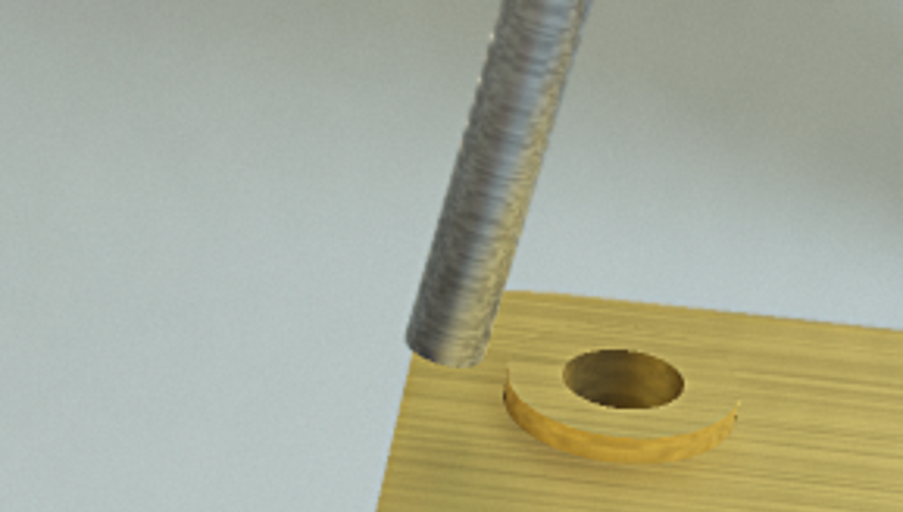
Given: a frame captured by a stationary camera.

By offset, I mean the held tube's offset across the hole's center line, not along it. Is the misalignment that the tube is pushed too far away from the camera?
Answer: No
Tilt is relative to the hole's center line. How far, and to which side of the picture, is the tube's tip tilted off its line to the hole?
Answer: 10° to the left
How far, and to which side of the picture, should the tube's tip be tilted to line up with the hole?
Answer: 10° to the right
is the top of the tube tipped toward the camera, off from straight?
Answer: no
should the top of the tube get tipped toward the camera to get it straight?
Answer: yes
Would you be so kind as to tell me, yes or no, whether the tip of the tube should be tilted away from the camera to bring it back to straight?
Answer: Yes
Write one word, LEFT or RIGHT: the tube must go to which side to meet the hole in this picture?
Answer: RIGHT
